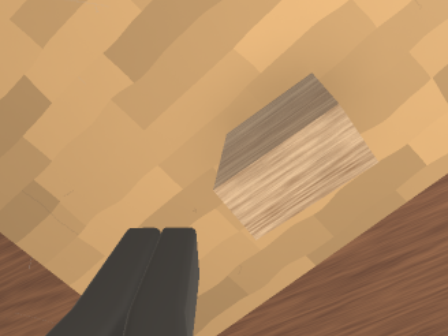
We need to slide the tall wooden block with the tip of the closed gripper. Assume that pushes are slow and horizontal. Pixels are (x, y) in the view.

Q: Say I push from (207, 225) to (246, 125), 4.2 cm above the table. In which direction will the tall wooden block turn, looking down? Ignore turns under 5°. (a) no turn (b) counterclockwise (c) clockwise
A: c
